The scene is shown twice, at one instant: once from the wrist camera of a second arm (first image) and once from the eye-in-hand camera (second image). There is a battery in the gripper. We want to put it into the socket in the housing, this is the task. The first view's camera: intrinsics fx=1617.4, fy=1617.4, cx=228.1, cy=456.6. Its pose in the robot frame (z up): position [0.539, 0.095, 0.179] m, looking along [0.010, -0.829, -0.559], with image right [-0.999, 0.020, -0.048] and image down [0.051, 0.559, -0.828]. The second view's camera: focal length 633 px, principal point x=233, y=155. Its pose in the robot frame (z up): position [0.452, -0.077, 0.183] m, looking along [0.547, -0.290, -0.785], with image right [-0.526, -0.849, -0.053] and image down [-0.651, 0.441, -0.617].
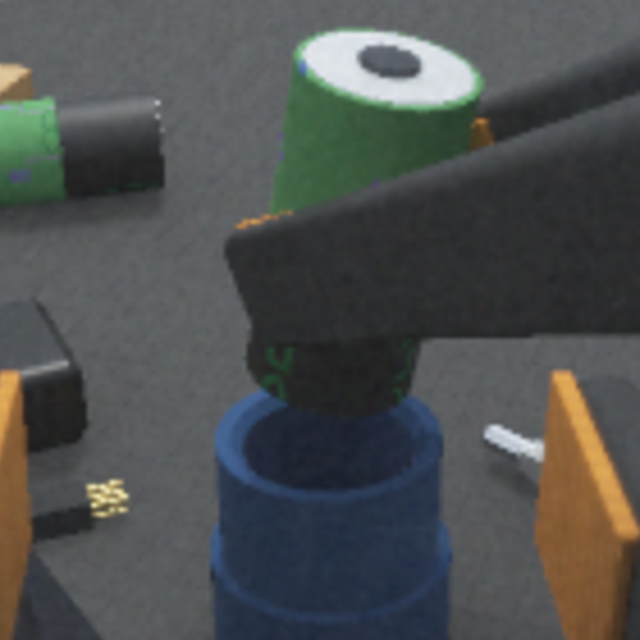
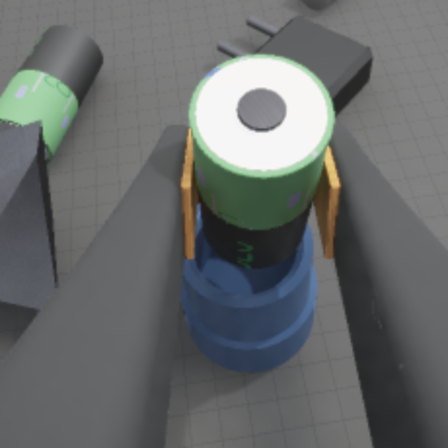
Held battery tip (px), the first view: x=328, y=370
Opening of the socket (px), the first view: x=328, y=435
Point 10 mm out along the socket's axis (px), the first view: x=327, y=380
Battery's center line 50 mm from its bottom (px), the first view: x=389, y=66
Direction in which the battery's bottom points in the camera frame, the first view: [-0.13, 0.80, 0.59]
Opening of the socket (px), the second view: x=244, y=244
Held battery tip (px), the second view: x=253, y=219
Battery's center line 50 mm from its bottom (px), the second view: x=261, y=111
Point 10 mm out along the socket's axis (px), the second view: x=243, y=223
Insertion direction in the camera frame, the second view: [0.05, 0.62, 0.78]
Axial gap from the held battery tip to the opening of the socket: 10.1 mm
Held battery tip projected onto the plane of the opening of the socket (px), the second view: x=254, y=239
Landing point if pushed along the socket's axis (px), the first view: x=329, y=425

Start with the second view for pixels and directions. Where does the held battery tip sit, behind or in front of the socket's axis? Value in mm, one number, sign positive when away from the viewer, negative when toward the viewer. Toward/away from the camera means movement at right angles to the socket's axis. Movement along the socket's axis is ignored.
+1.1

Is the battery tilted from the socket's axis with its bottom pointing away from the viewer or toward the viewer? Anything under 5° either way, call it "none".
Away

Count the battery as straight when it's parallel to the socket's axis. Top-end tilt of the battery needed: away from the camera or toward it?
The top end needs tilting 10° away from the camera.

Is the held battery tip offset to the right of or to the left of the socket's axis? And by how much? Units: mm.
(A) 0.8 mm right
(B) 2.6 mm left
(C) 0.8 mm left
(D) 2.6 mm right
D

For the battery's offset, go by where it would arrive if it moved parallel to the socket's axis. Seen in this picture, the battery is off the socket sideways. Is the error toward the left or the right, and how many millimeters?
Toward the right, 2.6 mm

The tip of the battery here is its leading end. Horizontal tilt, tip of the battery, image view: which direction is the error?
Left

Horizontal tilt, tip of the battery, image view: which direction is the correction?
Right
